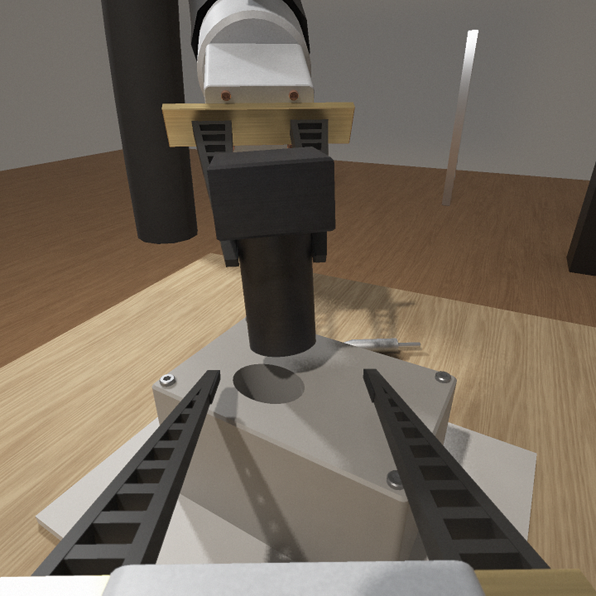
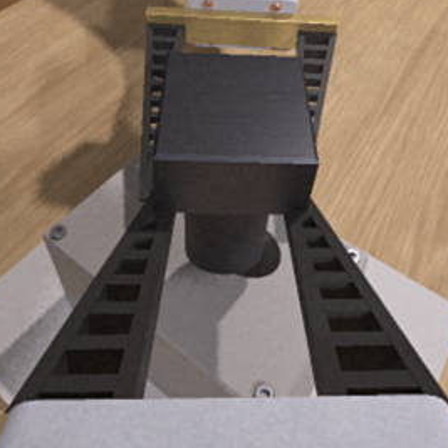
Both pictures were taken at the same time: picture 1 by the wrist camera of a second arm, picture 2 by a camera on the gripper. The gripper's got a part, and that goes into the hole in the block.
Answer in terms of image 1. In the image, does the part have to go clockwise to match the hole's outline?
Yes.

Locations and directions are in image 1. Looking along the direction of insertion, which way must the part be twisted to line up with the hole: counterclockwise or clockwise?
clockwise

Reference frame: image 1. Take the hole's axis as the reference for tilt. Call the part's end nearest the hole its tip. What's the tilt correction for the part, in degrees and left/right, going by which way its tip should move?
3° left

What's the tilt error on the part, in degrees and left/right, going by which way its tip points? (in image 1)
3° right

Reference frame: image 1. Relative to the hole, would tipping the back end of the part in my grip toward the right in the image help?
Yes

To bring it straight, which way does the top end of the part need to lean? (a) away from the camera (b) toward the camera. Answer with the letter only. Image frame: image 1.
b

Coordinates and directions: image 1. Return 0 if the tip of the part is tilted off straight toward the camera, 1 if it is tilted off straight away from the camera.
0

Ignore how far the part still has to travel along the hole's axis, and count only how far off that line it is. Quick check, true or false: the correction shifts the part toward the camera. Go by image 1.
True

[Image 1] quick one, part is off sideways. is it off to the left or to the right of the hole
to the right
